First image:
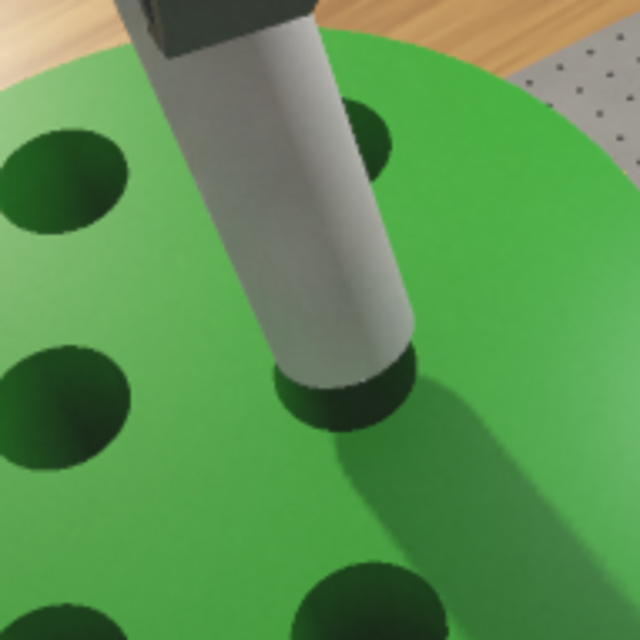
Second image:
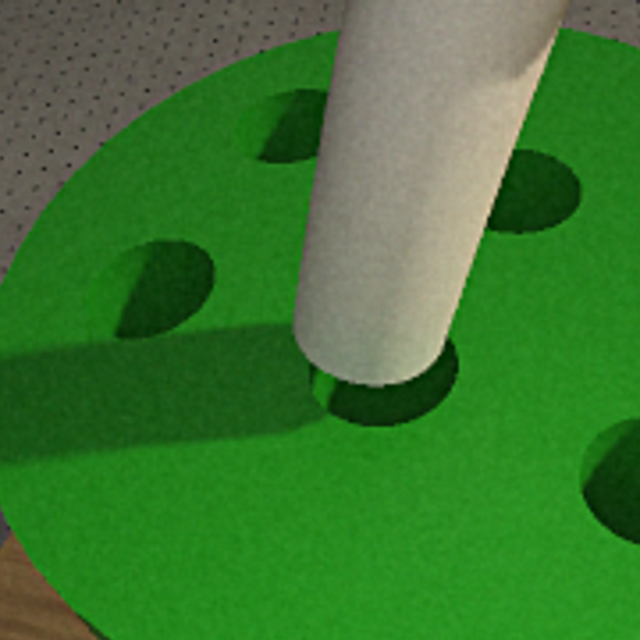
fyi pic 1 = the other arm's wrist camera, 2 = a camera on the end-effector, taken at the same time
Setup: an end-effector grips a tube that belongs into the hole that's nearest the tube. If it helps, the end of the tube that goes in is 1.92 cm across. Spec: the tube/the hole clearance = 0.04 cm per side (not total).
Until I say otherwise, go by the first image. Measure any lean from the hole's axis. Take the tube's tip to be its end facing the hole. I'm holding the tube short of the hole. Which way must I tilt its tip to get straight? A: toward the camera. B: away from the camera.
B
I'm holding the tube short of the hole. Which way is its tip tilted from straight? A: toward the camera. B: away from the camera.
A
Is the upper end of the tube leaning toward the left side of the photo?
Yes
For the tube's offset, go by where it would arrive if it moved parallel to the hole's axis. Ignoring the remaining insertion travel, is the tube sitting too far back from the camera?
No.
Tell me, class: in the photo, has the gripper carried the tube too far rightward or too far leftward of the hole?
It has carried it too far rightward.
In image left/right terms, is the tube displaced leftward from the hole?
No
